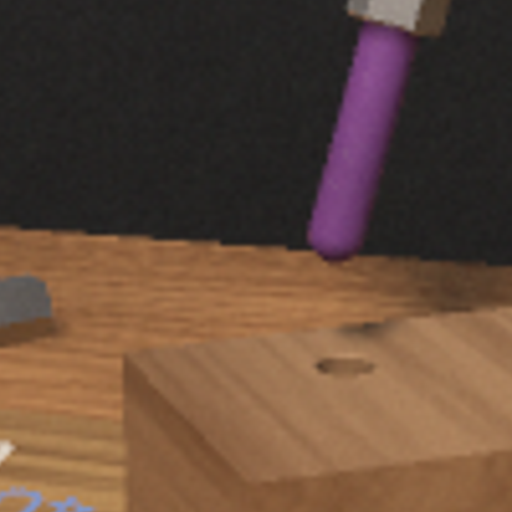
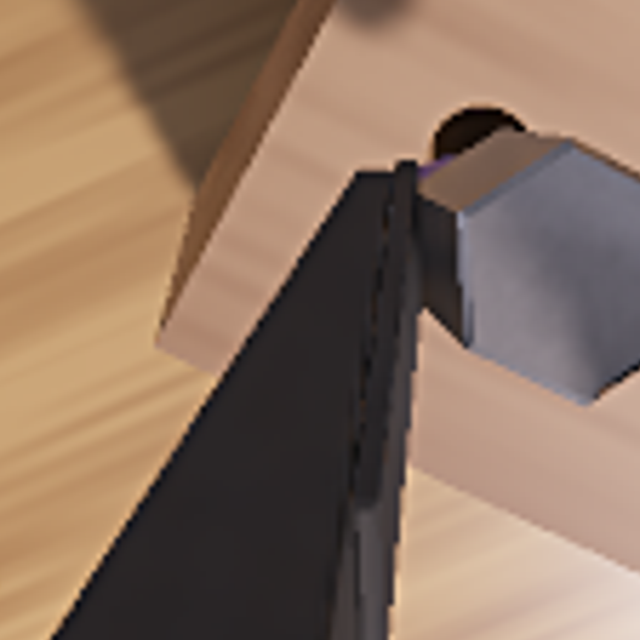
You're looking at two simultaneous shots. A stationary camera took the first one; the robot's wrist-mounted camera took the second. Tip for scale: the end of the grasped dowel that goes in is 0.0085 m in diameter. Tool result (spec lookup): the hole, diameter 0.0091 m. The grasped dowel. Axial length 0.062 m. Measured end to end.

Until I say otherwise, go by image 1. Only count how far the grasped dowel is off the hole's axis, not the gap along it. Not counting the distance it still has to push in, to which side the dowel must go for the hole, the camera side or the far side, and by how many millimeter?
To the camera side, 3 mm.
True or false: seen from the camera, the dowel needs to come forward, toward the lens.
True
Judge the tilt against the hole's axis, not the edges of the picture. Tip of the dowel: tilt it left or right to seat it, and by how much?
Right by 14°
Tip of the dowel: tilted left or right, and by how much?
Left by 14°
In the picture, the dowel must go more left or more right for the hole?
More right
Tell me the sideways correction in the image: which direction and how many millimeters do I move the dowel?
Right, 3 mm
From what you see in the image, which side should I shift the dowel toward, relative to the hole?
The right
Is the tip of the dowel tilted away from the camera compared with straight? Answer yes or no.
no
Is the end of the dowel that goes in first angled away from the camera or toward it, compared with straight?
toward
